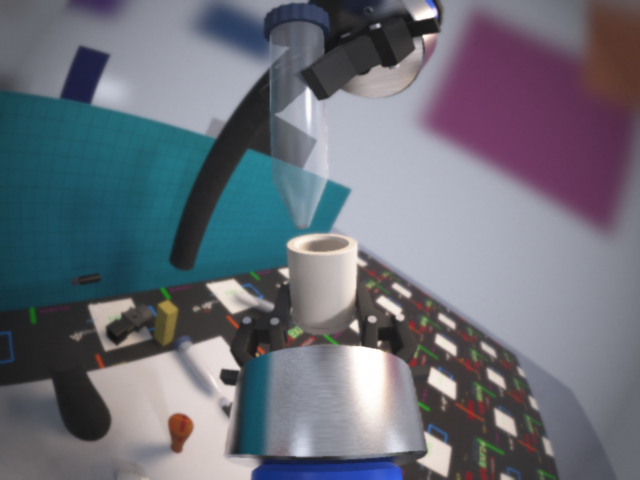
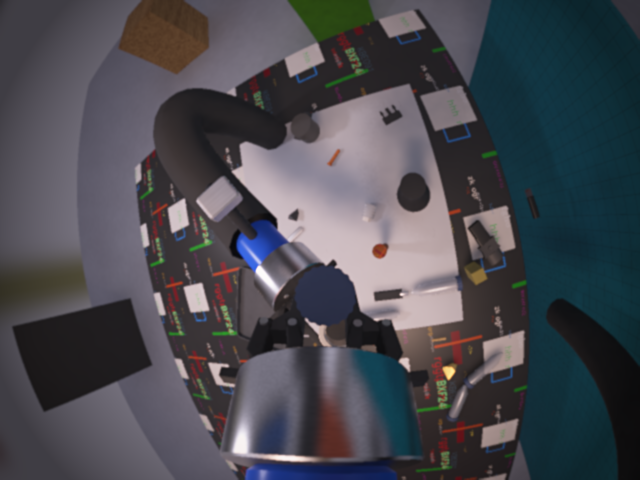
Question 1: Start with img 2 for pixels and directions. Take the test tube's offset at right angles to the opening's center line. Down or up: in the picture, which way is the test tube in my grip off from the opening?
up

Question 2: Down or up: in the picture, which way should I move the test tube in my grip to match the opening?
down

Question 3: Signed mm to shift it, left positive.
-13.6 mm

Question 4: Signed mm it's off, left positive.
13.6 mm
